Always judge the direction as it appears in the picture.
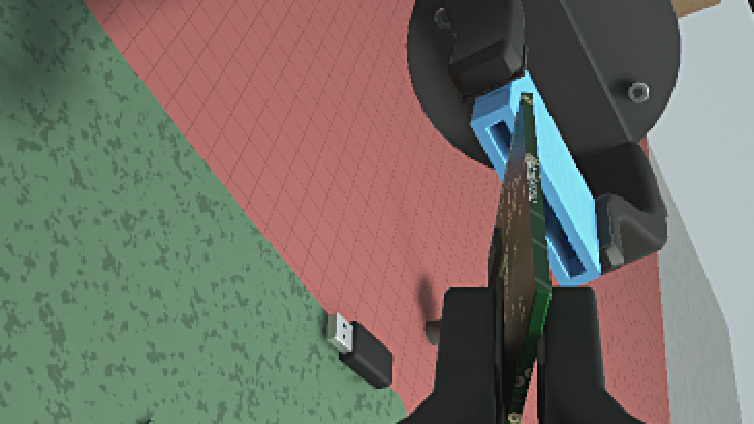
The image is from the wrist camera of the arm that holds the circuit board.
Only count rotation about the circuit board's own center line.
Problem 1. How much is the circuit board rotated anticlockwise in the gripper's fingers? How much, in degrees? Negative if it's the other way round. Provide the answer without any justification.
-11
